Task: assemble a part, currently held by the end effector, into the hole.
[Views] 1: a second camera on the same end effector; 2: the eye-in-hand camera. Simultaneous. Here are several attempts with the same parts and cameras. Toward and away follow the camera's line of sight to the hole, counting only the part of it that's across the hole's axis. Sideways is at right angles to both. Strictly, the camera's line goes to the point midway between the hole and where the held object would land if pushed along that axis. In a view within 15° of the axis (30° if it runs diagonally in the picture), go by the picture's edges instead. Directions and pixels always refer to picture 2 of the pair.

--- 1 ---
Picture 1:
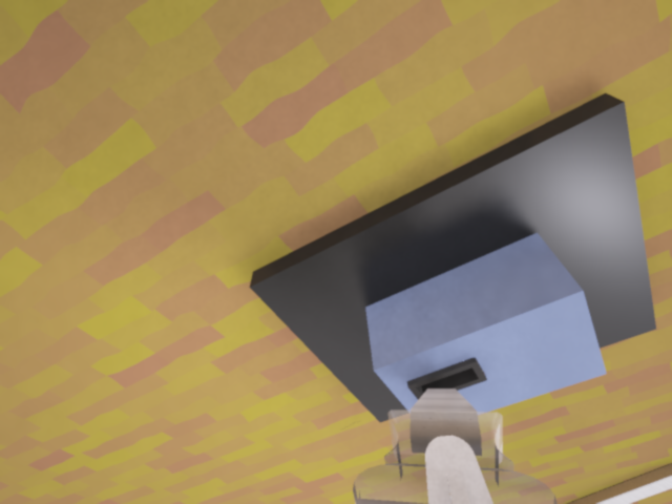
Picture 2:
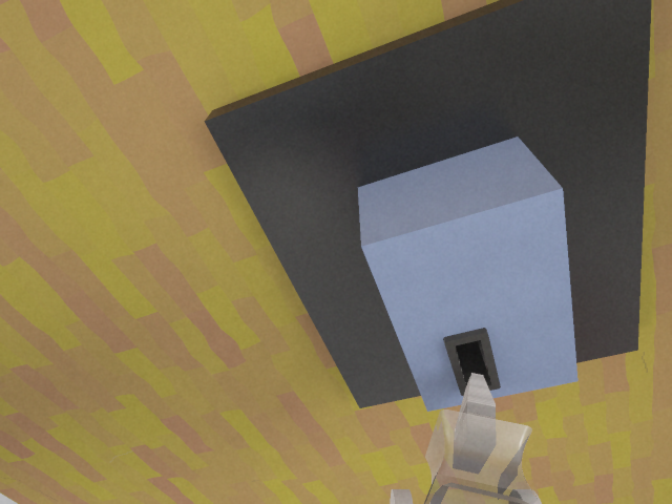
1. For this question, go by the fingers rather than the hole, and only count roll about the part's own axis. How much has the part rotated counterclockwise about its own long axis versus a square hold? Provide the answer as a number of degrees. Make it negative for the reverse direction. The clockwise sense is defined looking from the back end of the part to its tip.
1.2

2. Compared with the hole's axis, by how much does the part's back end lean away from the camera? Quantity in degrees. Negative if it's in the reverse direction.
5.3

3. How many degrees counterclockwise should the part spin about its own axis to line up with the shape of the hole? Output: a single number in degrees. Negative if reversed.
20.0

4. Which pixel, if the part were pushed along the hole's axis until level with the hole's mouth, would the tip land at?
x=471, y=372

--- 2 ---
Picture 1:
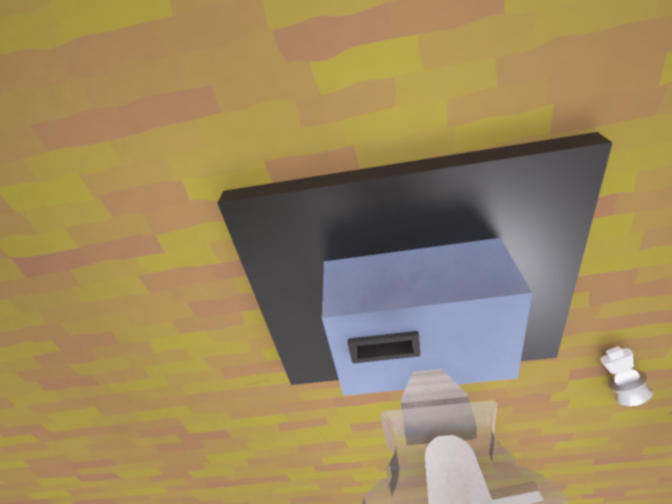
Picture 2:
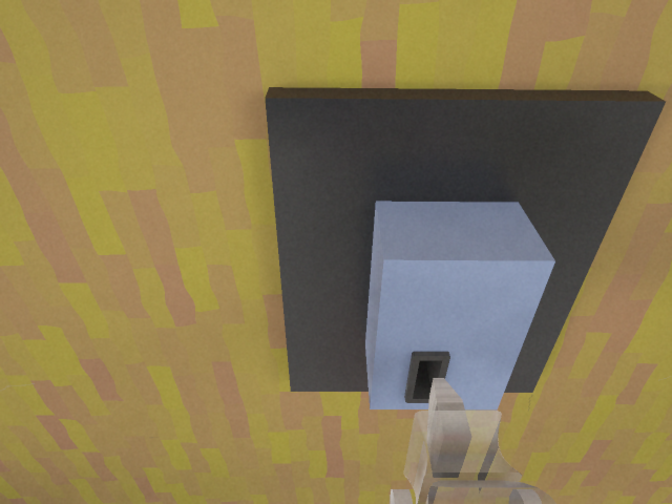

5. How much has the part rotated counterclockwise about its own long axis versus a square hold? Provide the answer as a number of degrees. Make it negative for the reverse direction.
0.0

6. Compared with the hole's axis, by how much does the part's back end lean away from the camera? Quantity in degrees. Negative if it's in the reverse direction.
0.0

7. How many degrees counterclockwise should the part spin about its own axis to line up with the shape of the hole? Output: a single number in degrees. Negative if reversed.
-0.5

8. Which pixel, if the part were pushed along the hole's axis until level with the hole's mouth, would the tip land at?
x=429, y=355
